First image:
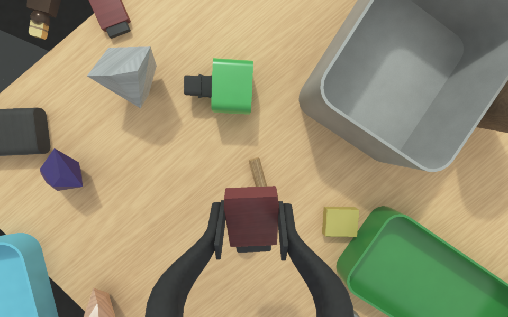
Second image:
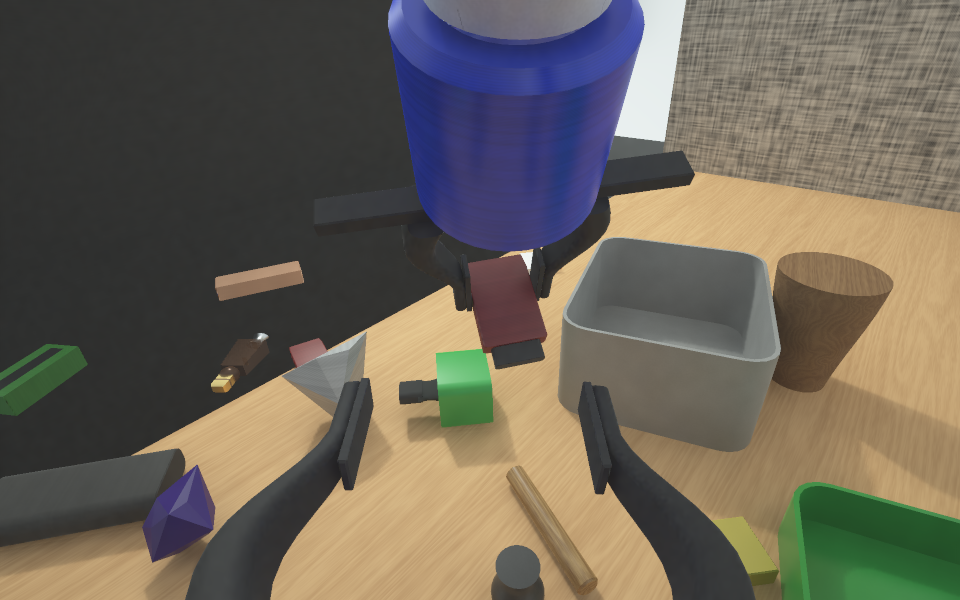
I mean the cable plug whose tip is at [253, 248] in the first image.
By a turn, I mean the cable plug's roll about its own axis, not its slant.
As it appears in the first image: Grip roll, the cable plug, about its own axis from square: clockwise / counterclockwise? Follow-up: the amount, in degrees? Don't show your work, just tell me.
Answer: 2.1° counterclockwise
